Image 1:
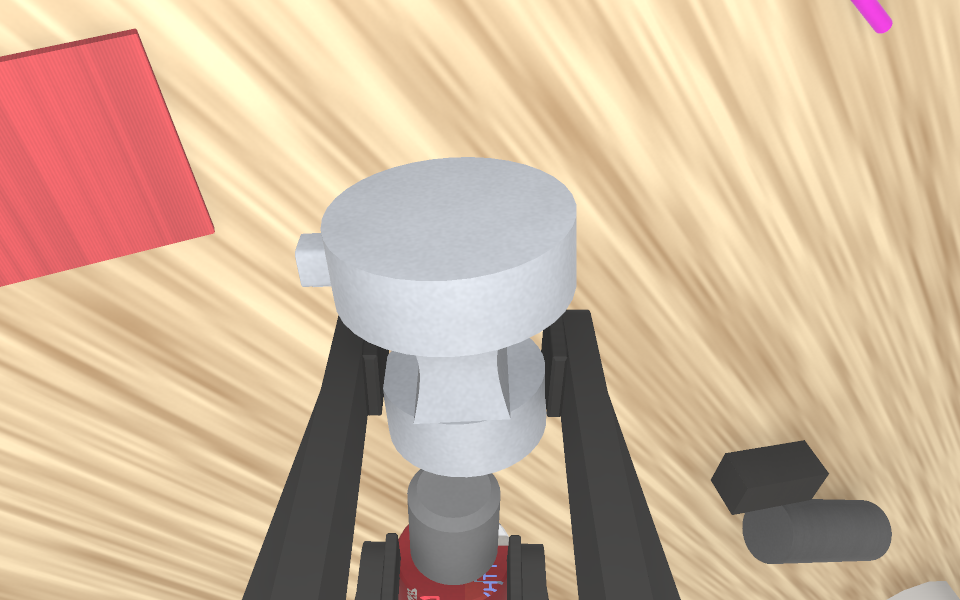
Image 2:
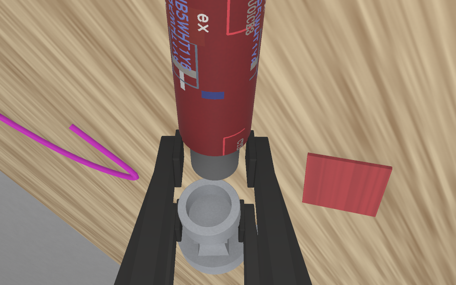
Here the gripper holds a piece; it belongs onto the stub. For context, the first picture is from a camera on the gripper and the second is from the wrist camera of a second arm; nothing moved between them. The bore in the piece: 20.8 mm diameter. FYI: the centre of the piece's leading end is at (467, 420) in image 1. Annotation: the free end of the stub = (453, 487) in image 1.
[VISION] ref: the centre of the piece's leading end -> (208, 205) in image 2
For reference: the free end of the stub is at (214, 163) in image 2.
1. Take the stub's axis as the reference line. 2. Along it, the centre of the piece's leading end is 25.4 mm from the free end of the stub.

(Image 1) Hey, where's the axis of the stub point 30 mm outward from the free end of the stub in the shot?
(453, 381)
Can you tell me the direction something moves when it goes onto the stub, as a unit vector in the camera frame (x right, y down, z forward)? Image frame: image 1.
[-0.02, 0.78, 0.63]
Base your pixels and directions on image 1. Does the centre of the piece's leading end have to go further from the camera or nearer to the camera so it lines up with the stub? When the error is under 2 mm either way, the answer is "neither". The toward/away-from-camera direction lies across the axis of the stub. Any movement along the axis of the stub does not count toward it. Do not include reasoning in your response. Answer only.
further
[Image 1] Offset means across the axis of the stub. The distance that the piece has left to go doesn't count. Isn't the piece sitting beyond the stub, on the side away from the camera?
No
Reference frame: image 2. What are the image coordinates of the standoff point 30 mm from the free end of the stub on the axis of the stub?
(214, 199)
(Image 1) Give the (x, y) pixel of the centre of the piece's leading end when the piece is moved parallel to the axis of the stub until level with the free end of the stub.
(466, 508)
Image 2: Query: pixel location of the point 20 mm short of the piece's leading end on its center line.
(212, 222)
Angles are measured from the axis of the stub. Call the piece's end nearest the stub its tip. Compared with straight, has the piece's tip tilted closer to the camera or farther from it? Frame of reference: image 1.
Closer to the camera.
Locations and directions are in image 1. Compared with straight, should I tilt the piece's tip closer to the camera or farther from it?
Farther from the camera.
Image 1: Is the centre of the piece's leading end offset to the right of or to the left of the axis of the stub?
right
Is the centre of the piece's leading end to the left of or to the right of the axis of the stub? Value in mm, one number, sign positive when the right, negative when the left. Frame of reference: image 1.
3
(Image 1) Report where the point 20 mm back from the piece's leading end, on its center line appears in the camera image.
(459, 331)
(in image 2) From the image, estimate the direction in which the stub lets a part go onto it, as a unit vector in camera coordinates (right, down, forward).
[0.03, -0.61, -0.79]
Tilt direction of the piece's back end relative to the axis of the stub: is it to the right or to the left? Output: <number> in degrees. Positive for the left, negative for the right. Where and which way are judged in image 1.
4.4
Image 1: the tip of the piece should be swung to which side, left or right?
left
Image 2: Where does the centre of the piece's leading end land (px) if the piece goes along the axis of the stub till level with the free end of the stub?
(208, 174)
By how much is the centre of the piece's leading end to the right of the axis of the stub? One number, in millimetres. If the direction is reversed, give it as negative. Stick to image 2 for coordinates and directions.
-3
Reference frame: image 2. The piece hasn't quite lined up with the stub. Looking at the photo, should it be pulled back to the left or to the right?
It should be pulled back to the right.
